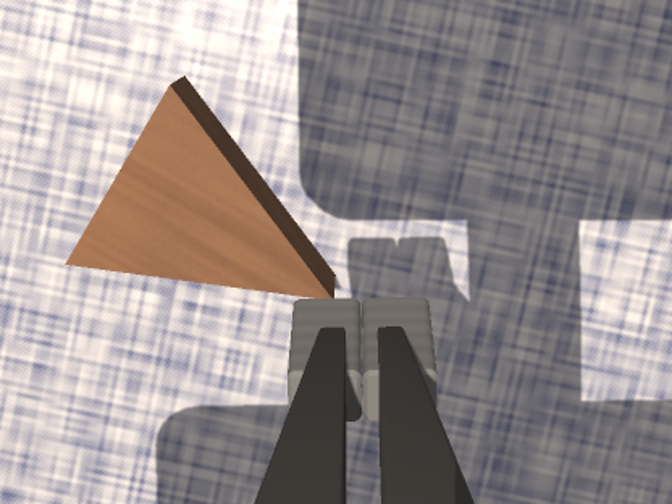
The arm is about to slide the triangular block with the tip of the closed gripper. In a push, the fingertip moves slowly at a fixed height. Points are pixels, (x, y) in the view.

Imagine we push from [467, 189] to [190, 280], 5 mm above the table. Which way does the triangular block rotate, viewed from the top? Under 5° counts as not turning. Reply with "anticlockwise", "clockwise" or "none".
clockwise
